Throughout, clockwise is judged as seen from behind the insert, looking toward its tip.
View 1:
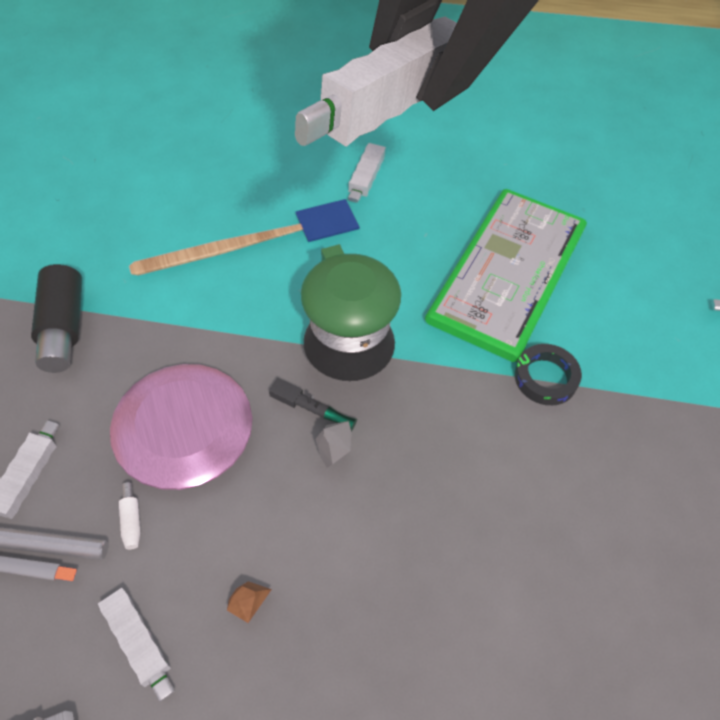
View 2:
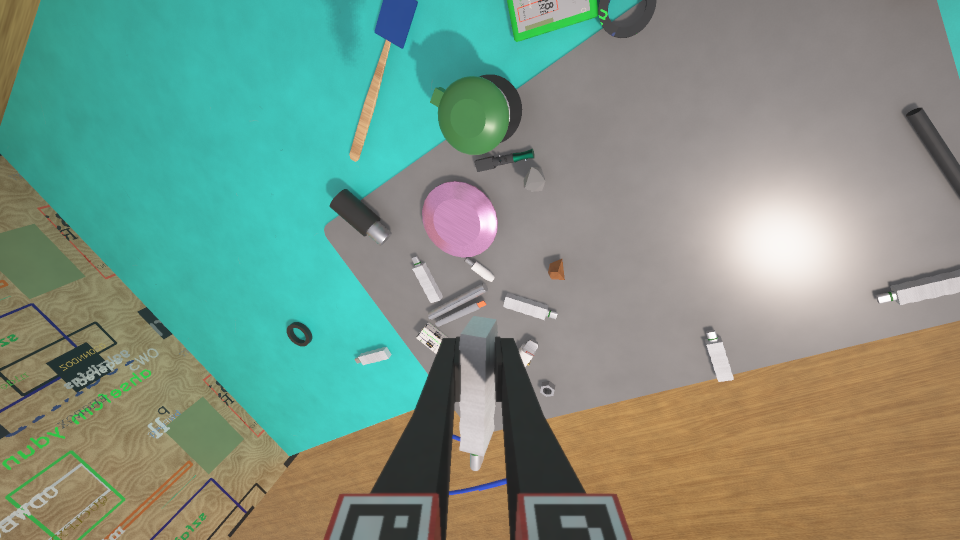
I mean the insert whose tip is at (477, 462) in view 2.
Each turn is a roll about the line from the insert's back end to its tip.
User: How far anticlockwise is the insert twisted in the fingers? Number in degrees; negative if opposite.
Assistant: -17
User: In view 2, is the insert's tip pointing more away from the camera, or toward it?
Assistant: away
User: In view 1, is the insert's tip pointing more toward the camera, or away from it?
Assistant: toward
